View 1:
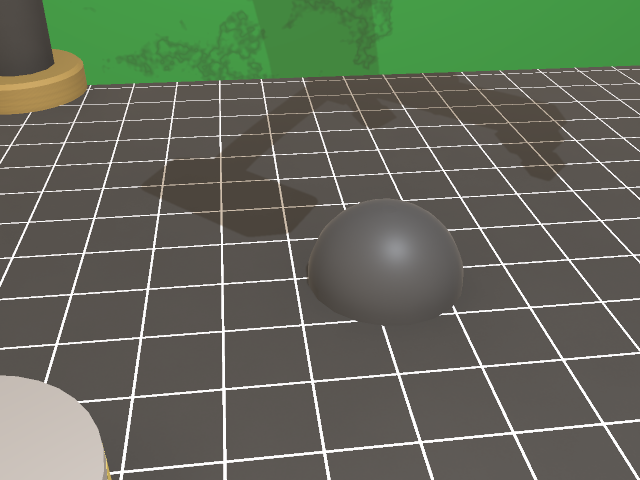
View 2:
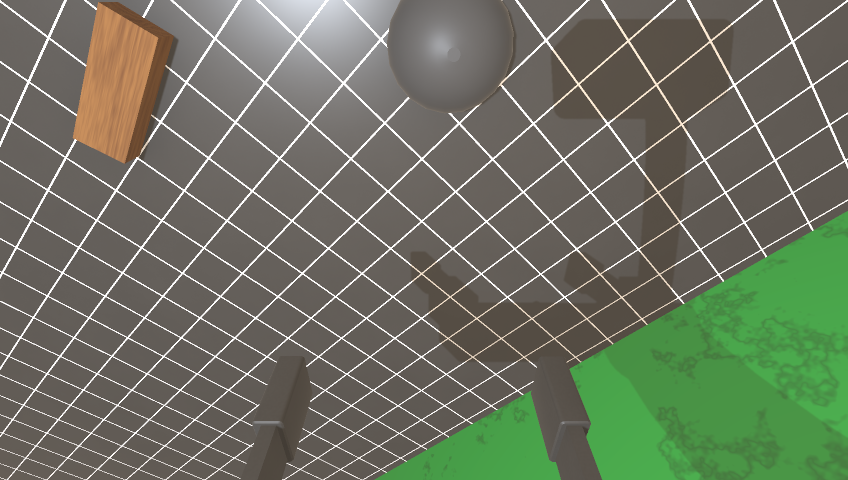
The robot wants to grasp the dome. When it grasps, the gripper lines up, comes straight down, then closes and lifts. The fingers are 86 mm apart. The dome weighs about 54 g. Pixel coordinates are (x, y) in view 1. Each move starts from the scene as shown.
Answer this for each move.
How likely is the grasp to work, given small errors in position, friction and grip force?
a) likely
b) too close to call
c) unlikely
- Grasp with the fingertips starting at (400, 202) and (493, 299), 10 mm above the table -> b
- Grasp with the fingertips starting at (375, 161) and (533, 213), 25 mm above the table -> c
